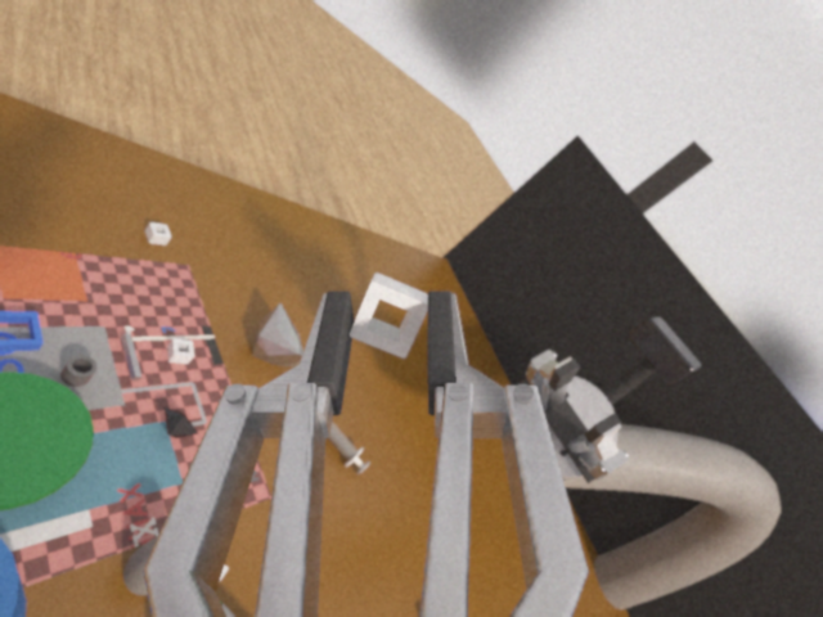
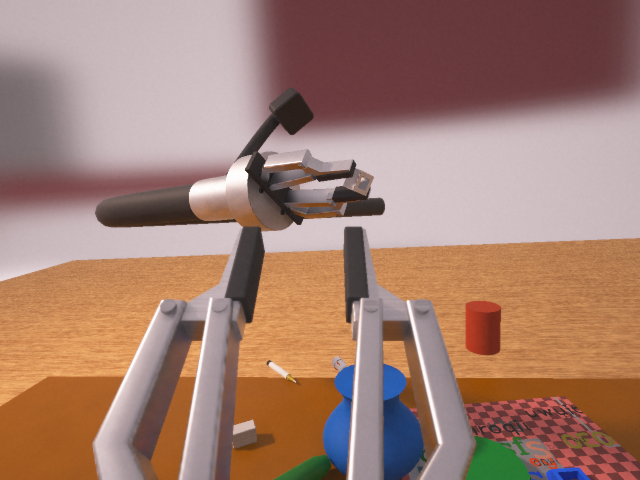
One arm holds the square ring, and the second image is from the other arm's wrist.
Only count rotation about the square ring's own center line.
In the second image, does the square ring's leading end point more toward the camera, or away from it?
Toward

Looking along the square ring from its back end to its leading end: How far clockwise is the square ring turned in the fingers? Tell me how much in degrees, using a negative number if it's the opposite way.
24

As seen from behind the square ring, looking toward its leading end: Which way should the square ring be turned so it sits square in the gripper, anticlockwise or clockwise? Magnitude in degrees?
24° anticlockwise

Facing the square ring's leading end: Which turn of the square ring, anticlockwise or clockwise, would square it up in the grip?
Clockwise

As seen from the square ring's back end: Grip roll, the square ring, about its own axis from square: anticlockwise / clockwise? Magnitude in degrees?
24° clockwise
